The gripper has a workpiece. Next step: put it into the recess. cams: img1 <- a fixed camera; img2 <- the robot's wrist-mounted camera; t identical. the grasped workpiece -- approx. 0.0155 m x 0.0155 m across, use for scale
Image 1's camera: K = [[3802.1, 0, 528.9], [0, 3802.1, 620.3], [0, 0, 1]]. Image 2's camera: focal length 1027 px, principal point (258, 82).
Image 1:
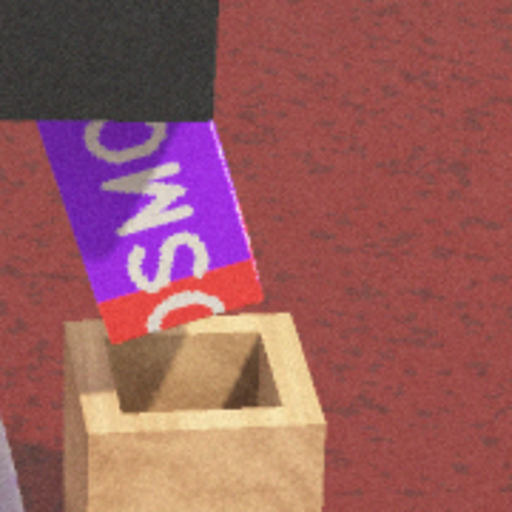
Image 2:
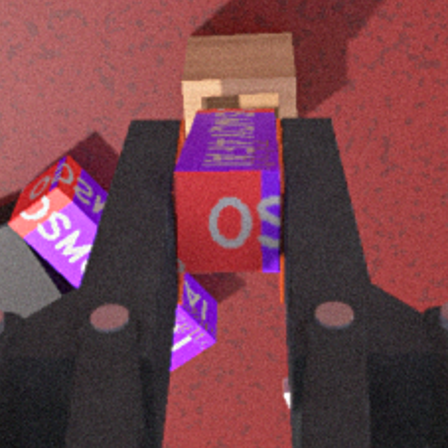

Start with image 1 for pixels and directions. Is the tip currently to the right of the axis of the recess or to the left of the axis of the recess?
Left

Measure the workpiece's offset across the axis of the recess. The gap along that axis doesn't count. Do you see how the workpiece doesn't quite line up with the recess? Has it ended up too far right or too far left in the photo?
It's ended up too far left.
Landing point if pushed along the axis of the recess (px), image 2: (236, 123)
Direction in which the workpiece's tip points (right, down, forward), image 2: [0.00, -0.14, 0.99]
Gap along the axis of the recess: 10.0 mm
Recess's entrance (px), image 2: (241, 129)
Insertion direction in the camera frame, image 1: [-0.07, 0.85, 0.53]
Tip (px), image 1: (180, 287)

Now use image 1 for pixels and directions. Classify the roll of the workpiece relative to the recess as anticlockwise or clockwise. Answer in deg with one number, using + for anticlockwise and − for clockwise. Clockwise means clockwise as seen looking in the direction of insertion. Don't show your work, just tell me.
-2
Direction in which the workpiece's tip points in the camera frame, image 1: [0.22, 0.80, 0.56]

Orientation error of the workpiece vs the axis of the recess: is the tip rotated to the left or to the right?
Right

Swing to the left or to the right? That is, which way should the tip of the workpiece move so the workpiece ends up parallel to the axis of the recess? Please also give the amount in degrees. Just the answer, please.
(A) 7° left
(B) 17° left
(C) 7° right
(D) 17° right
B
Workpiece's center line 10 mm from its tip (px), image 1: (152, 201)

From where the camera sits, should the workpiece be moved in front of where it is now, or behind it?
behind
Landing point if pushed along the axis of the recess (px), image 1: (179, 376)
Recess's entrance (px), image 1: (192, 371)
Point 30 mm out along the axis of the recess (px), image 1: (197, 99)
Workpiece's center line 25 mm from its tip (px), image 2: (233, 174)
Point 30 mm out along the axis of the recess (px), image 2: (240, 204)
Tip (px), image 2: (236, 146)
